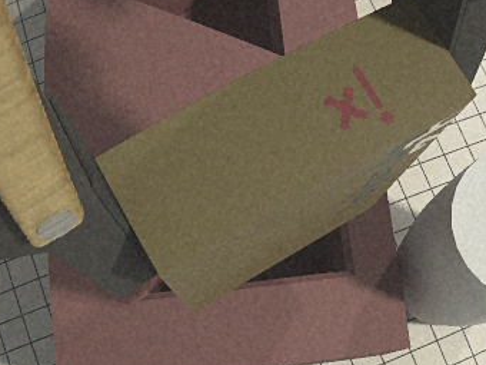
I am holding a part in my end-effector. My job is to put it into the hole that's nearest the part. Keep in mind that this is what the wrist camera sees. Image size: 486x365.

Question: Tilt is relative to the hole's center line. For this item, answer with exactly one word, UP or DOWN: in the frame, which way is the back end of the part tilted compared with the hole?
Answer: DOWN
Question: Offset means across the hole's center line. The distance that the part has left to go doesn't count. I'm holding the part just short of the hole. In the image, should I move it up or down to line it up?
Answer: up
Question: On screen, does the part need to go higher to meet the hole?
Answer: Yes
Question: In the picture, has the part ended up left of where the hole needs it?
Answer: No
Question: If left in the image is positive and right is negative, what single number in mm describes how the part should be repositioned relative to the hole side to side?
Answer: +5.9 mm
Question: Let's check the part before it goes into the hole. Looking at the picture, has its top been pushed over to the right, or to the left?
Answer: Right
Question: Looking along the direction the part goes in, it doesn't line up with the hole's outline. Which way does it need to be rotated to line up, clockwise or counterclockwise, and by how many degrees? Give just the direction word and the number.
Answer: clockwise 24
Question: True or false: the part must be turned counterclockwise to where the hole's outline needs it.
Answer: False
